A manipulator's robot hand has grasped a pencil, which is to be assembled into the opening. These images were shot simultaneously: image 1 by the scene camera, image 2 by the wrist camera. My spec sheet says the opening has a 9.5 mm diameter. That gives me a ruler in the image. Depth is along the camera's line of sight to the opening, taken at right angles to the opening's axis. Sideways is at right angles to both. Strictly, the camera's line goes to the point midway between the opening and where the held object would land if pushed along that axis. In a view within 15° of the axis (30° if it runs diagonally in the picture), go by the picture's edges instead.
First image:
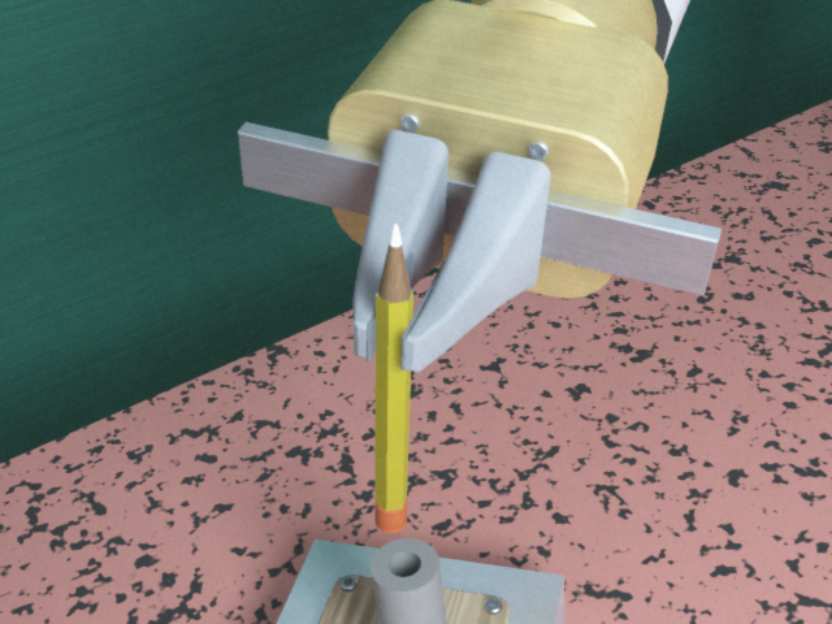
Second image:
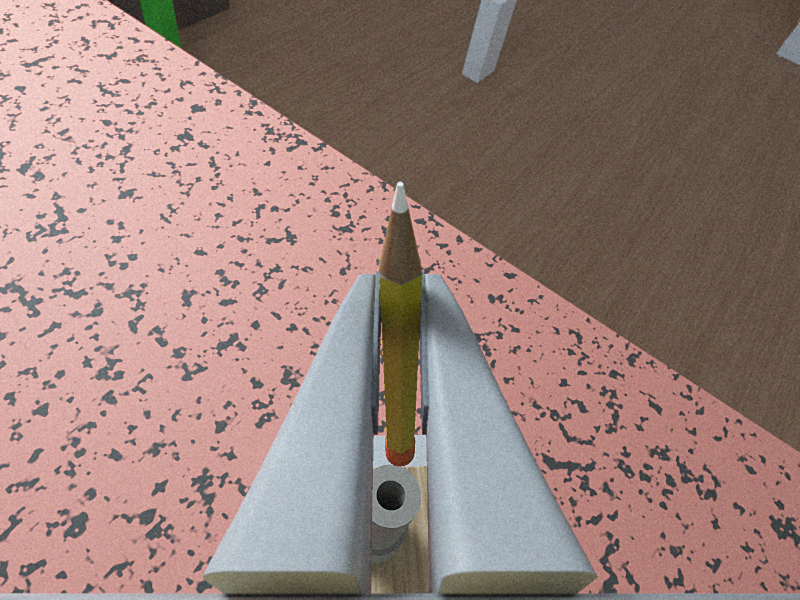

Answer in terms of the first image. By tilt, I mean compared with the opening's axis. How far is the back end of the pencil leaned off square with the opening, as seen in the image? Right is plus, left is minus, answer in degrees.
5.9°
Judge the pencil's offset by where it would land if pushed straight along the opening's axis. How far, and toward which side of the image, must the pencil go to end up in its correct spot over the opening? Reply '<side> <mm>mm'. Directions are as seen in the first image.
right 2.2mm
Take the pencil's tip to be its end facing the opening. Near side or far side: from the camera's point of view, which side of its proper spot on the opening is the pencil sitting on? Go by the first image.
Near side
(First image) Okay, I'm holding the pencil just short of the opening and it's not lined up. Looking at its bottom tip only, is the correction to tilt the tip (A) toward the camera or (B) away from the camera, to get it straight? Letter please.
A
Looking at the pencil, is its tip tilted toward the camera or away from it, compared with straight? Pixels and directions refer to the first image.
away
